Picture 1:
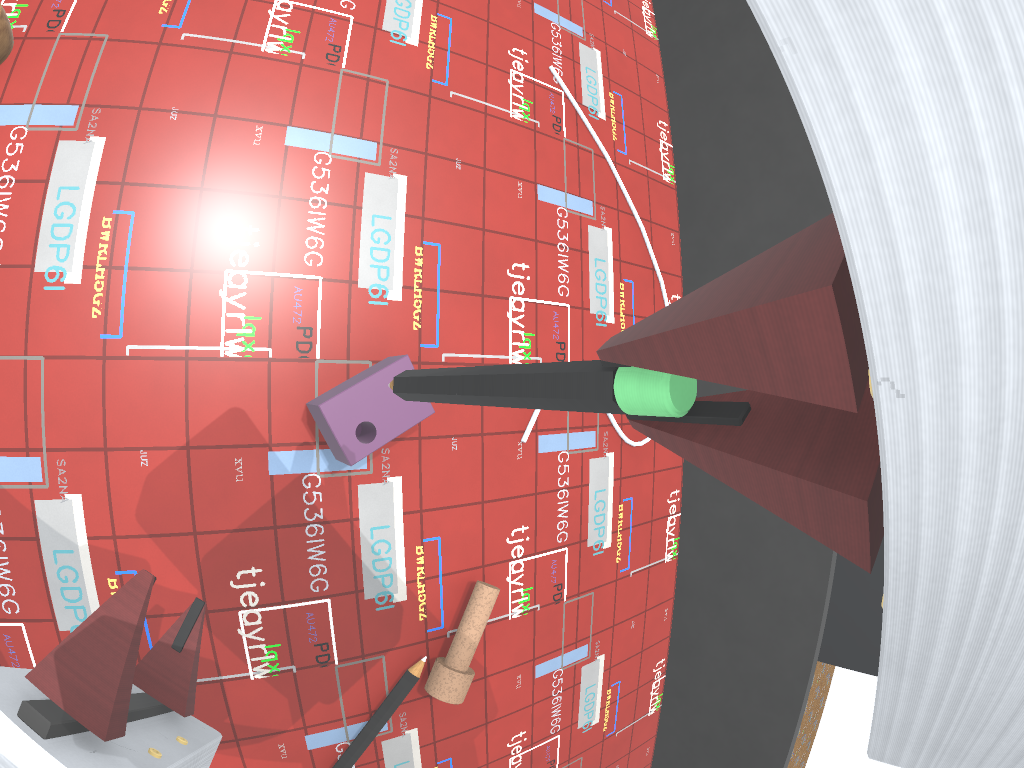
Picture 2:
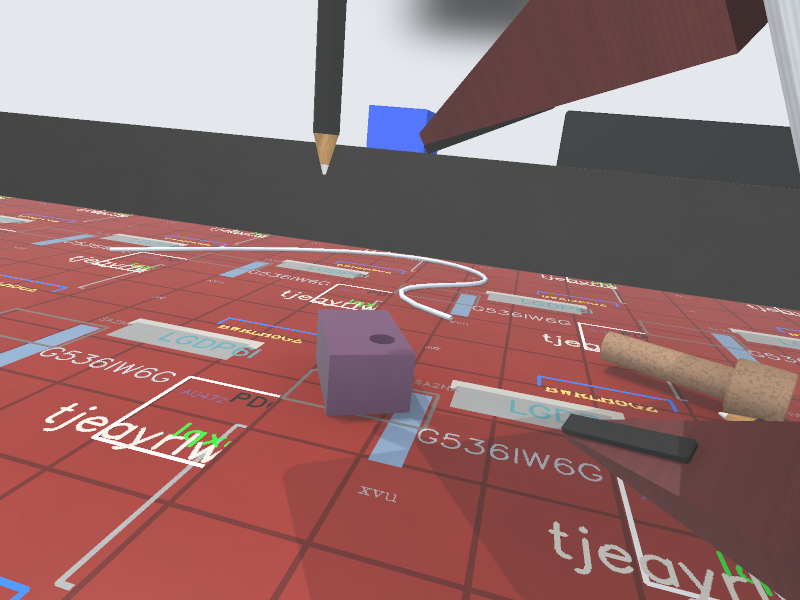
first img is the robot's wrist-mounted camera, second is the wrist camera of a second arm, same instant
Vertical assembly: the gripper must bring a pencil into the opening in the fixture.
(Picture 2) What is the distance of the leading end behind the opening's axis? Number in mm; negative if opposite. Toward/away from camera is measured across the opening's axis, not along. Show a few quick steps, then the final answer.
Picture 2: leading end at (324, 174), opening at (382, 339)
Picture 1: leading end at (389, 385), opening at (366, 432)
Let g be the gap along the axis, d the offset away from picture 2's camera, and s the offset to the right in picture 2
s ≈ -28.3 mm
In picture 2 it looks 61.2 mm out along the axis: 0.93 g + 0.37 d + 0.03 s = 61.2
In picture 1 it looks 4.5 mm out along the axis: 0.35 g + 0.78 d + 0.52 s = 4.5
Solving: g = 69.3 mm, d = -6.5 mm
So: -6.5
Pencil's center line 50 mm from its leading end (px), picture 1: (454, 385)
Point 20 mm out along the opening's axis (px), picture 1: (380, 436)
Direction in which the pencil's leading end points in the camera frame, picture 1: [-0.59, 0.00, 0.80]
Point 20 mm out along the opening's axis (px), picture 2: (386, 296)
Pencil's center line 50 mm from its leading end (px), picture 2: (330, 30)
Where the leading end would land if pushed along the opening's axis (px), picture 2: (316, 340)
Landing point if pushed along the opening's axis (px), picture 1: (337, 384)
